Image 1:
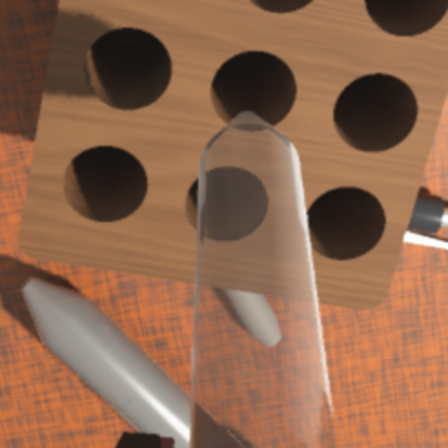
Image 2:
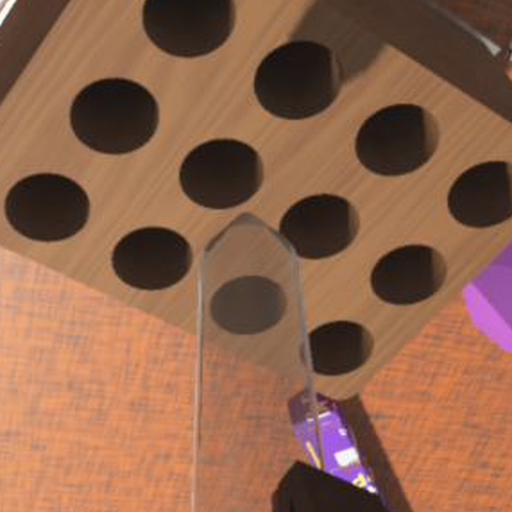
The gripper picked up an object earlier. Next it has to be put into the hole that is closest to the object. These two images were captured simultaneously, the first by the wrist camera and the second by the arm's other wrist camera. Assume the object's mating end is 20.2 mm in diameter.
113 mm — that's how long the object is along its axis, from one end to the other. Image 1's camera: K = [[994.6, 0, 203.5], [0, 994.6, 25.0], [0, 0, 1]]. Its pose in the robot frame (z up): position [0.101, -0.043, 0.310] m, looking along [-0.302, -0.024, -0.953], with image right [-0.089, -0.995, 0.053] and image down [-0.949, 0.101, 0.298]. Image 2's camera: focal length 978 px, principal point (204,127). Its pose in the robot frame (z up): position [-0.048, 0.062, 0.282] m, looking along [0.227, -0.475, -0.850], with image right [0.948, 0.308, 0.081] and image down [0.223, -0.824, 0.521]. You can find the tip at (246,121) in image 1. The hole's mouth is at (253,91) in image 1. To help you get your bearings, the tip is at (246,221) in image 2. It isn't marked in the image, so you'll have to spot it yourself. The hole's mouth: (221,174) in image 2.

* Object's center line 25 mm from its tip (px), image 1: (250,186)
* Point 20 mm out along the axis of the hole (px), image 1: (262,124)
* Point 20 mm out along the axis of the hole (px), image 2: (230,224)
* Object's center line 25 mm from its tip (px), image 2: (249,286)
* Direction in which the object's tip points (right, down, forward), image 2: [0.01, -0.42, 0.91]
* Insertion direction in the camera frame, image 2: [-0.08, -0.52, 0.85]
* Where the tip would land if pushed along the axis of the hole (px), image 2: (235,164)
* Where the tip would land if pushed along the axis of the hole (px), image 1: (238,84)

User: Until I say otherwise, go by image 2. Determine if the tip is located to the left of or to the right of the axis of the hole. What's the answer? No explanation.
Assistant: Right

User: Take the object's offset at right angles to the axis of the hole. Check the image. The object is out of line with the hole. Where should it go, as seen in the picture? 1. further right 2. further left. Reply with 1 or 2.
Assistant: 2

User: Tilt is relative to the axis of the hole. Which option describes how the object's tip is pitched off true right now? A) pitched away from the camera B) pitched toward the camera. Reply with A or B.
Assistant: A

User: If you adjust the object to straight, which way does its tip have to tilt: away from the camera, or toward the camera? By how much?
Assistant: Toward the camera, 7 degrees

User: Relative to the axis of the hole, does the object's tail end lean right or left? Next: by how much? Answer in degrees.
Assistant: 4° left

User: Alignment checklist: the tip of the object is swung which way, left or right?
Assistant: right

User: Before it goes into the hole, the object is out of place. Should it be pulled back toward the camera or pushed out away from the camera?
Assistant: Pushed out

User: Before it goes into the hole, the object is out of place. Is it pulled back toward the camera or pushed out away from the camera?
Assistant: Pulled back

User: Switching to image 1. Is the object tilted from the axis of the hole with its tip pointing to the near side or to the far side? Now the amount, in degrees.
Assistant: 6° to the near side
